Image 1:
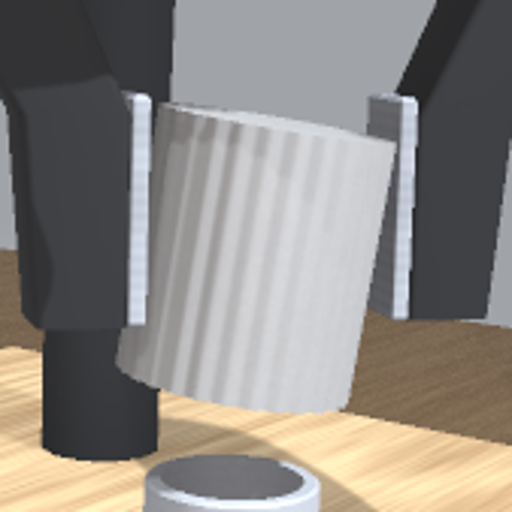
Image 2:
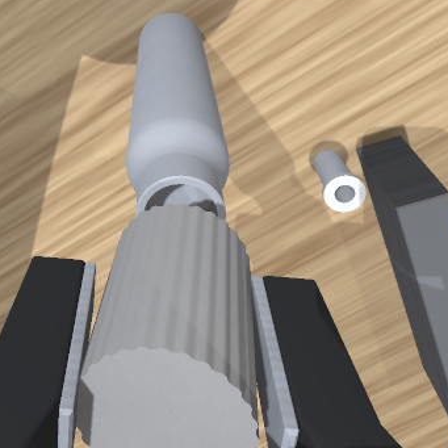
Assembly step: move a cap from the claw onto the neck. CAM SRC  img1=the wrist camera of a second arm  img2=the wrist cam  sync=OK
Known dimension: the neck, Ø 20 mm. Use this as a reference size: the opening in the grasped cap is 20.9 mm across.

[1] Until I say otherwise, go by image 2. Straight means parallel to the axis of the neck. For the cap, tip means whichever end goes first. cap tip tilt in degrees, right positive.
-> 7.8
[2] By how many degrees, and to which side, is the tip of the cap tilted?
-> 7.8° to the right
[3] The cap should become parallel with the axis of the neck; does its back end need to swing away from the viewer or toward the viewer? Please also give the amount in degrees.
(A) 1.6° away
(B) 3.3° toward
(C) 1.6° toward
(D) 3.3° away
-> A
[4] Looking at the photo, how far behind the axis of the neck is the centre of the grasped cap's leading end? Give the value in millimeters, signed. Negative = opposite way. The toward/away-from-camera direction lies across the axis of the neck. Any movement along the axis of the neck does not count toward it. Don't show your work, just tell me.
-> 1
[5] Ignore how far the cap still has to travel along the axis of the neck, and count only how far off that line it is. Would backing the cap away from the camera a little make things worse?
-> Yes
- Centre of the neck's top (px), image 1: [232, 478]
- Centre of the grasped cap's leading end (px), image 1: [231, 381]
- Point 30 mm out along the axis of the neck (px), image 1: [241, 218]
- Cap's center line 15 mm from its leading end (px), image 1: [254, 252]
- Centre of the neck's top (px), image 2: [180, 216]
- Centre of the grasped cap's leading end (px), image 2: [182, 261]
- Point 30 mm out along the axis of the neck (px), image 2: [188, 347]
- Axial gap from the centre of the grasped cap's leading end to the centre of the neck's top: 11 mm
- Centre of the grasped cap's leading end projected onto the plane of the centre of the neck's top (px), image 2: [180, 222]
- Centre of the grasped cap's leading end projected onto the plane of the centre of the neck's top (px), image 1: [228, 474]
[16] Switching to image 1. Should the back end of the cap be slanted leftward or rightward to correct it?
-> It should be slanted leftward.
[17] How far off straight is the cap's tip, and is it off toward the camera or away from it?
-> 1.9°, toward the camera
